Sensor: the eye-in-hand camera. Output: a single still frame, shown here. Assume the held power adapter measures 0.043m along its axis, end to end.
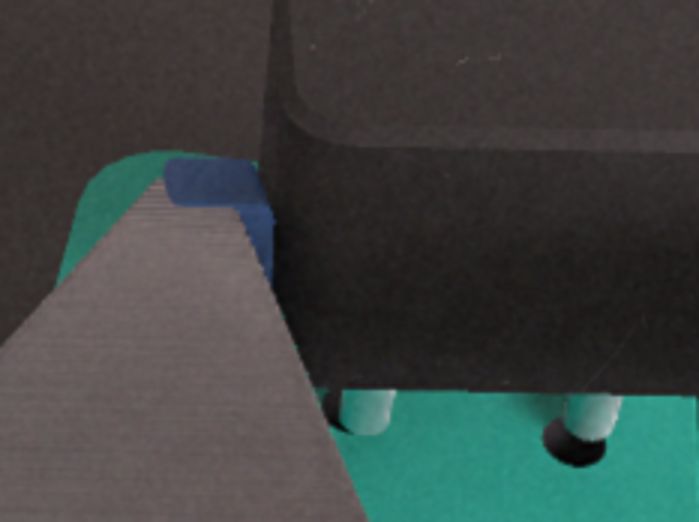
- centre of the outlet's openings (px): x=462, y=425
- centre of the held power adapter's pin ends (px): x=475, y=421
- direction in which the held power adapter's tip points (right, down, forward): [0.00, 0.71, 0.70]
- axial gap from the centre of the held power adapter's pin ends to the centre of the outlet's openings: 1.2 mm
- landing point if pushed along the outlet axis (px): x=473, y=430

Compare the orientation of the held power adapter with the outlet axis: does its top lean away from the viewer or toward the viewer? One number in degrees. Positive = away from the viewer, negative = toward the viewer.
0

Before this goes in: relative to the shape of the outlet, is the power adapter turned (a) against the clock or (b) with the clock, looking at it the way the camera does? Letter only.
a

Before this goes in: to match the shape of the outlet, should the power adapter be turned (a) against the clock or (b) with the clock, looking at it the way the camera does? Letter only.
b

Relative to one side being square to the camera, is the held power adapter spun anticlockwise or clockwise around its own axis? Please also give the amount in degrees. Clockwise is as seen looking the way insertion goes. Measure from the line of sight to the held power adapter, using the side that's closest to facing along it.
16° anticlockwise

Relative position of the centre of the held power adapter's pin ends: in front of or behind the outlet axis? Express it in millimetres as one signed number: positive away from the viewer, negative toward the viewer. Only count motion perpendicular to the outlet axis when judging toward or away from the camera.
-0.2

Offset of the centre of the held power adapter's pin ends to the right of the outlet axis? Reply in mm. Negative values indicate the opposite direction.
1.0

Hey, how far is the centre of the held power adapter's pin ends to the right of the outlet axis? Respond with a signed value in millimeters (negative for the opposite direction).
1.0
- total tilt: 0°
